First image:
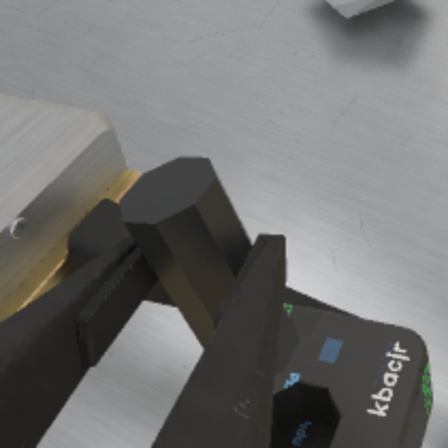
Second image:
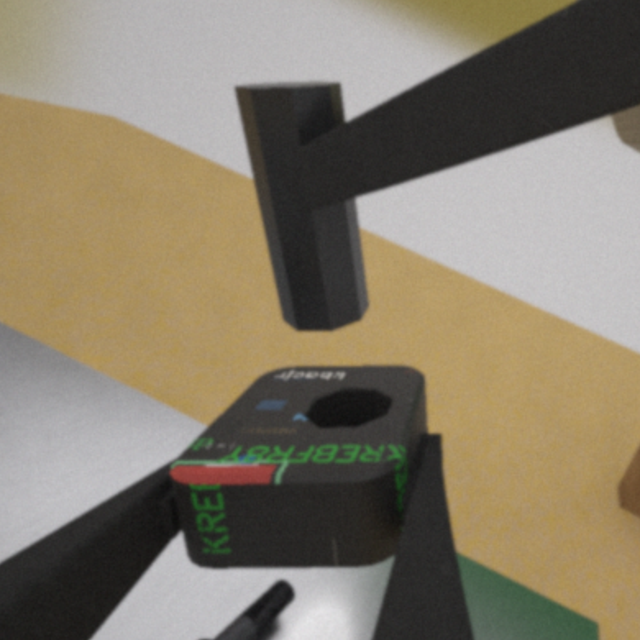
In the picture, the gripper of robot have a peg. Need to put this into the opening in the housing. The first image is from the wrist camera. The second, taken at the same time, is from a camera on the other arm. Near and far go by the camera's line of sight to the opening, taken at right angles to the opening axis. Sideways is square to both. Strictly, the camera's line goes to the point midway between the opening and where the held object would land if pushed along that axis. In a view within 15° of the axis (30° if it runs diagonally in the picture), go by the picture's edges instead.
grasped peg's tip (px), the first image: [258, 349]
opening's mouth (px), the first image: [295, 423]
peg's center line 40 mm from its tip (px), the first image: [169, 192]
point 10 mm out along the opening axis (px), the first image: [286, 395]
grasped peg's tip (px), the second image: [327, 312]
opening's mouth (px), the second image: [349, 406]
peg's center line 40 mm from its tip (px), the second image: [289, 89]
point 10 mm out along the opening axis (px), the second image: [345, 362]
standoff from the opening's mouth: 21.9 mm
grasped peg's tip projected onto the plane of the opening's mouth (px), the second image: [337, 415]
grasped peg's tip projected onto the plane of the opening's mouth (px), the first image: [281, 412]
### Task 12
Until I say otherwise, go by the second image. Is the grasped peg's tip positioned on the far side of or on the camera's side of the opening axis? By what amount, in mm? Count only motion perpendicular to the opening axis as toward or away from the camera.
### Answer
camera's side, 3.2 mm
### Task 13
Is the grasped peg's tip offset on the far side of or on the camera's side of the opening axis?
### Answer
camera's side
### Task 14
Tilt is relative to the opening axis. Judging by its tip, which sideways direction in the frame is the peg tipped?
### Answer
Right
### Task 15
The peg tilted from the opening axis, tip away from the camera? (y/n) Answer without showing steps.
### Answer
yes
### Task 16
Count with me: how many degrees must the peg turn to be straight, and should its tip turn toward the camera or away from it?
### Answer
9 degrees, toward the camera.
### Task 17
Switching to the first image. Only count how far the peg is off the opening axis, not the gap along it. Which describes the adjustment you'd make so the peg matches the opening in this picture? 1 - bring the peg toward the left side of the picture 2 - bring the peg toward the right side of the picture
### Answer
2
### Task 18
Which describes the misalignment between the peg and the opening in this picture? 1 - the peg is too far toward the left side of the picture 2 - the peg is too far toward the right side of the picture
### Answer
1
